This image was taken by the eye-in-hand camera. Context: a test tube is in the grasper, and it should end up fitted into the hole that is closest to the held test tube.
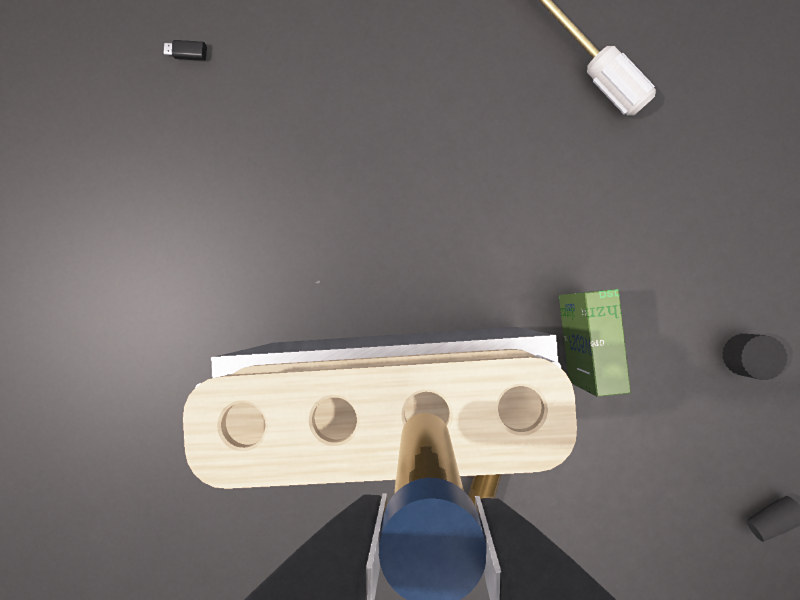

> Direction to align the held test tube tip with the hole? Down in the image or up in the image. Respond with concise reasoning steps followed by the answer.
Tip at (425, 436), hole at (427, 415)
Gap along the axis ≈ 28.8 mm
Pushed straight in, it lands at (425, 419)
Its miss has a component of 4.8 px down in the image
Scale that way ≈ 2.47 px/mm
Offset = 4.8 / 2.47 = 1.9 mm
Final answer: Up

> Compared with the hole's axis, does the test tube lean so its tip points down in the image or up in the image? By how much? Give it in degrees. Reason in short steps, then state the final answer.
Tip at (425, 436)
50 mm back along its center line: (428, 482)
If it were straight, that would be at (425, 481)
The difference has a component of 1.2 px down in the image
At about 3.81 px/mm, that's 1.2 / 3.81 = 0.3 mm
Its tail end leans asin(0.3 / 50) = 0° that way
Final answer: 0°

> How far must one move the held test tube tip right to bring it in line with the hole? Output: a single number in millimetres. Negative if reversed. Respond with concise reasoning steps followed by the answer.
Tip at (425, 436), hole at (427, 415)
Gap along the axis ≈ 28.8 mm
Pushed straight in, it lands at (425, 419)
Its miss has a component of 2.0 px left
Scale that way ≈ 2.47 px/mm
Offset = 2.0 / 2.47 = 0.8 mm
Final answer: 0.8
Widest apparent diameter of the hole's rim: 46 px
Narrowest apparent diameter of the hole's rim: 45 px
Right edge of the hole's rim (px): (450, 415)
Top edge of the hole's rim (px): (427, 392)
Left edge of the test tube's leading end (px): (403, 436)
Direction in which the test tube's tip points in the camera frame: [0.03, 0.01, 1.00]
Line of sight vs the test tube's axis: 14°
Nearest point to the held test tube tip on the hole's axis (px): (427, 431)
